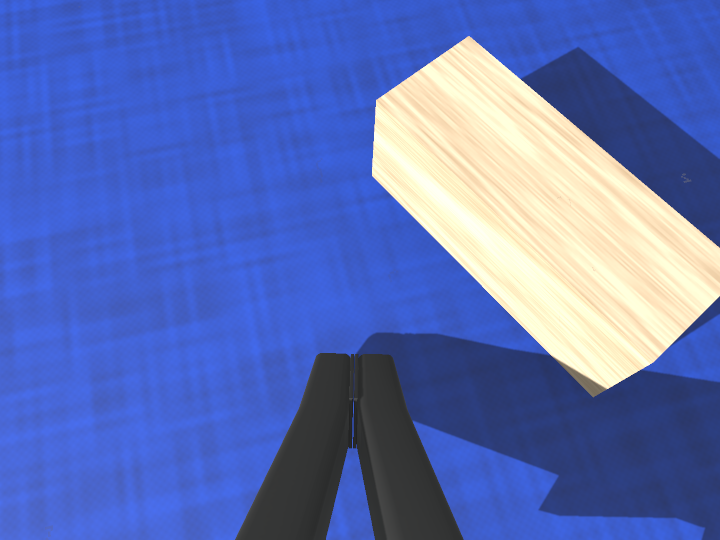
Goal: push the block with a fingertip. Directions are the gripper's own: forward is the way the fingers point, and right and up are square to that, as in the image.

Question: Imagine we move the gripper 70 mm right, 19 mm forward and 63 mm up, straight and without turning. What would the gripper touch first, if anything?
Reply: The block
